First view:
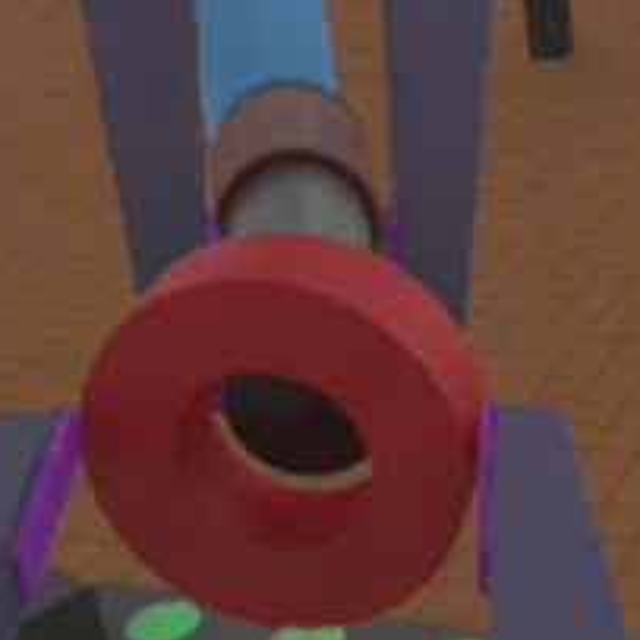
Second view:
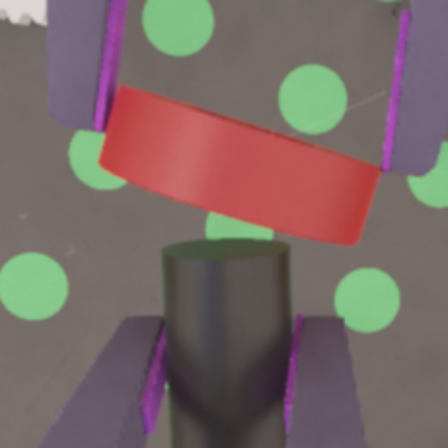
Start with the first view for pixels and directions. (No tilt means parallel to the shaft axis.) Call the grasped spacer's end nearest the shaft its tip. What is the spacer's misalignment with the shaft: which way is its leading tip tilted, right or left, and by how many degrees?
Right, 18 degrees

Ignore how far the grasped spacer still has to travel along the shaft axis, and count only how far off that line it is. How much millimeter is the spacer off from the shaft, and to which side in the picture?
1.1 mm to the left

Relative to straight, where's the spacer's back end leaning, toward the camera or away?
It's leaning away from the camera.

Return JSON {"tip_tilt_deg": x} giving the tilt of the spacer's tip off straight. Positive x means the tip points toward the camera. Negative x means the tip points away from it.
{"tip_tilt_deg": 4}

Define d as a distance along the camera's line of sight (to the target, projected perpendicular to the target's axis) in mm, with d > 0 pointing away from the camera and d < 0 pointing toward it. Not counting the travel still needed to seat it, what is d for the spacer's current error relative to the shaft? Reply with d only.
-2.1
